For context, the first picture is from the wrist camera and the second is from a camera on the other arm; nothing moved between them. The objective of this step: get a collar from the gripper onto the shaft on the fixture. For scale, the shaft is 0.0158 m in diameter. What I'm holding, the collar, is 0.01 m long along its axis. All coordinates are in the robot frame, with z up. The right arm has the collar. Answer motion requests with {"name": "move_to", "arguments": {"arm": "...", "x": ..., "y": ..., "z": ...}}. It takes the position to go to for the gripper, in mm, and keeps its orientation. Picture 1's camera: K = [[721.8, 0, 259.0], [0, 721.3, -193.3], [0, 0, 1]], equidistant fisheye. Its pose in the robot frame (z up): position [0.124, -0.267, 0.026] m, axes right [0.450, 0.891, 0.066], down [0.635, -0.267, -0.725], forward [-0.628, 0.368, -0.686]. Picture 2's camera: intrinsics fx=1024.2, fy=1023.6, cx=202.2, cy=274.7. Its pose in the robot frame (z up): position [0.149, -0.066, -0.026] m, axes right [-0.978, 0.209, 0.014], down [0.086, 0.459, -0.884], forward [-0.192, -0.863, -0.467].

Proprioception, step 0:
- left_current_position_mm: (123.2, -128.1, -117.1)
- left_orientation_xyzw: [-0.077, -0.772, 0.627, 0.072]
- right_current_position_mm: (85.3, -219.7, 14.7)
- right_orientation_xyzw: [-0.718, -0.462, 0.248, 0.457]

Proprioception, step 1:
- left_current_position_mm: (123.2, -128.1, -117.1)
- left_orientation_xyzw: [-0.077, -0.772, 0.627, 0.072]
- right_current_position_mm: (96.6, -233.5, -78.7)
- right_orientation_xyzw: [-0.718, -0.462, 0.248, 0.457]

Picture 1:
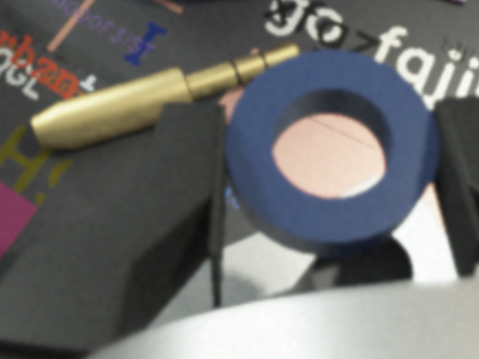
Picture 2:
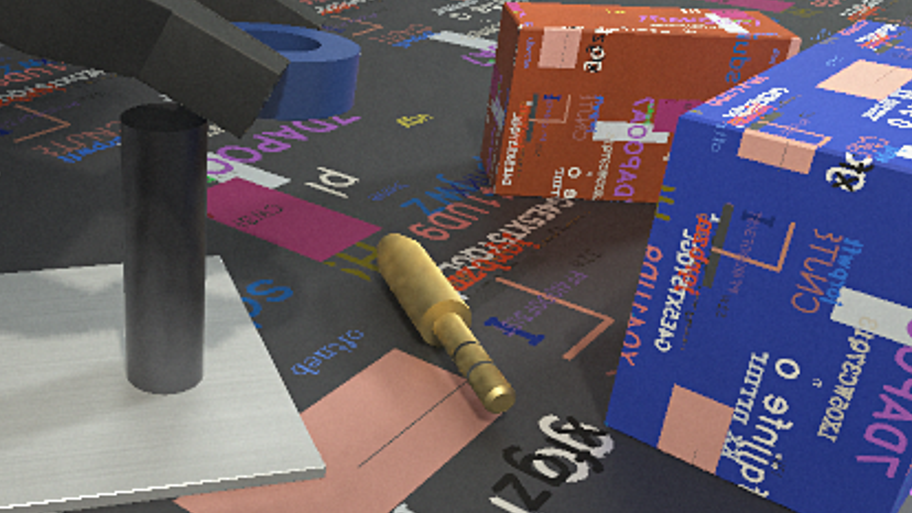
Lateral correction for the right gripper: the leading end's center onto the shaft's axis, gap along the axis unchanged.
{"name": "move_to", "arguments": {"arm": "right", "x": 114.5, "y": -236.4, "z": -78.7}}
